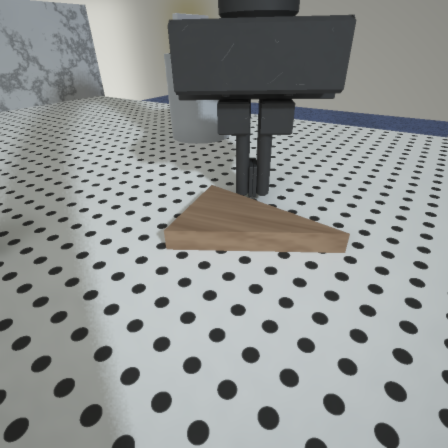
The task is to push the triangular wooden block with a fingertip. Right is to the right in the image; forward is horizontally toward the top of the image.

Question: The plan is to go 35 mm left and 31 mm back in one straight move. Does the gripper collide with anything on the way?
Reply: Yes
